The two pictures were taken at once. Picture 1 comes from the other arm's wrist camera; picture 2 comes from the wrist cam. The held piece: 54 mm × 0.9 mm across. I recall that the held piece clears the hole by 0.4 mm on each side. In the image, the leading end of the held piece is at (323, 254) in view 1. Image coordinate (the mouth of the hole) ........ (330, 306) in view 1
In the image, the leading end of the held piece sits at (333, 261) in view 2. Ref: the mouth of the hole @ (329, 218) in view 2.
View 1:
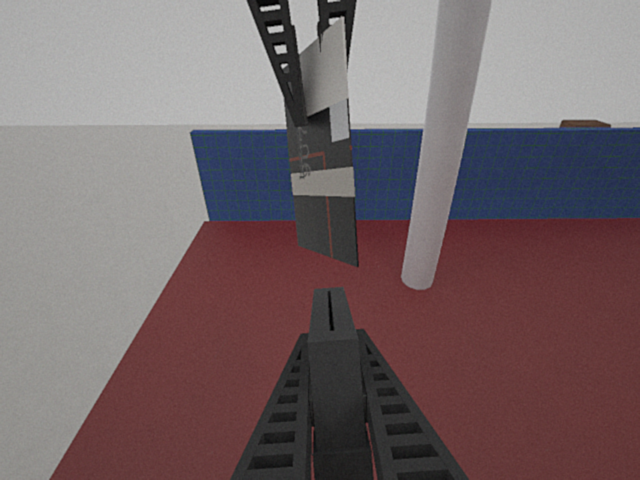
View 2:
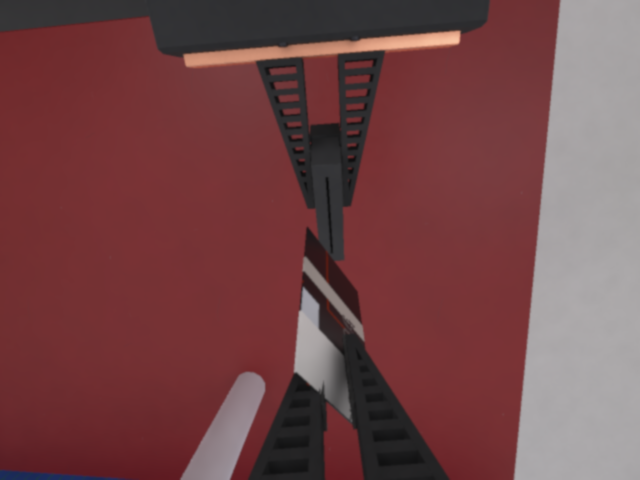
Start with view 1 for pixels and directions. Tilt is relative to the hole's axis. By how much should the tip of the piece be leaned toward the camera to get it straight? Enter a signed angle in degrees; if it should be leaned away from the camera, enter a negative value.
7°
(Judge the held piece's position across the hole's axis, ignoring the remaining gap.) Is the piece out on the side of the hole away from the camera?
Yes
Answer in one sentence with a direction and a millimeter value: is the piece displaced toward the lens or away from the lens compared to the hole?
It is displaced 15.3 mm away from the lens.
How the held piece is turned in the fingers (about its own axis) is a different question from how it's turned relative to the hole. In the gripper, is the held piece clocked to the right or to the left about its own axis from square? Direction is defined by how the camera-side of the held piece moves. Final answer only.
Right
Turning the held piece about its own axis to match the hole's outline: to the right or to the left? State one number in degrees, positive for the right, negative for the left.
-29
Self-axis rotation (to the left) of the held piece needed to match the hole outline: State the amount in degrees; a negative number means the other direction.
29
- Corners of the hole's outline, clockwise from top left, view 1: (327, 291), (330, 290), (334, 329), (329, 330)
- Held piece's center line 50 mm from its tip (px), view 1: (314, 141)
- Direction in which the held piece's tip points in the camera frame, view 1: [0.08, 0.98, 0.20]
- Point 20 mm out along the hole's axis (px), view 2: (330, 241)
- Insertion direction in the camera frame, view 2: [0.00, -0.64, 0.77]
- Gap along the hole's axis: 19.7 mm
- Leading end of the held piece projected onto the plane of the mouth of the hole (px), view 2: (332, 239)
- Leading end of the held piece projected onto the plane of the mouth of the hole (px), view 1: (327, 297)
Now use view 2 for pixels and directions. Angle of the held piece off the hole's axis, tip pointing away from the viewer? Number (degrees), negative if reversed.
7
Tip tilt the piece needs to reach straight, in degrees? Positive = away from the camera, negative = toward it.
-7°
